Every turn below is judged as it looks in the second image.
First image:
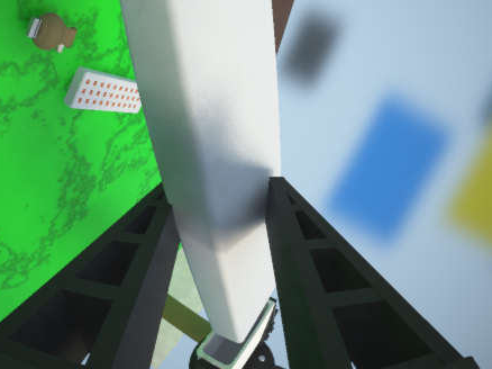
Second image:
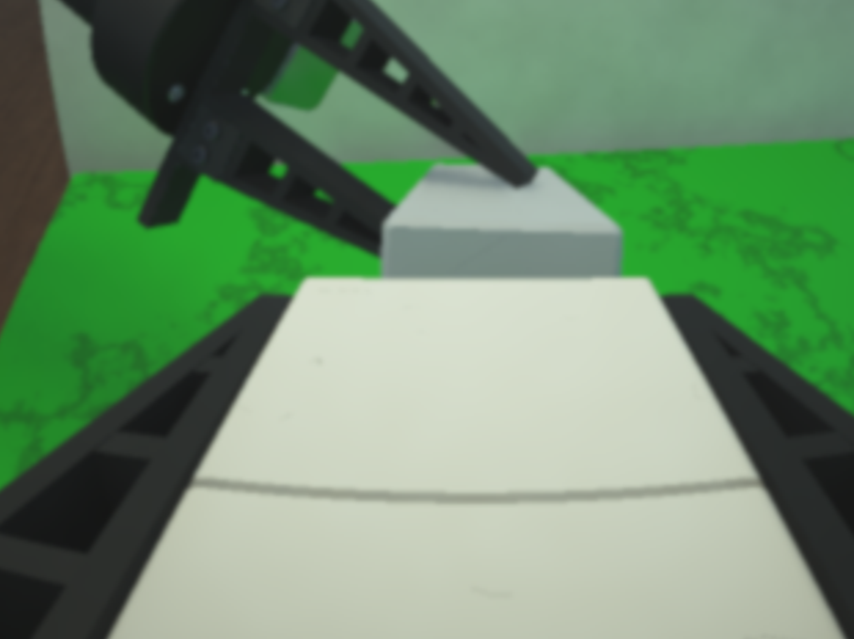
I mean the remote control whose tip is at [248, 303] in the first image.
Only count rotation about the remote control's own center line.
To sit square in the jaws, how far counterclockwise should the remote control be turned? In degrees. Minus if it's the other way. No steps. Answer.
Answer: -29
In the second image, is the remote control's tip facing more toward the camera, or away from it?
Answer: Toward
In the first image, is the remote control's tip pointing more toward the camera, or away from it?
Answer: Away
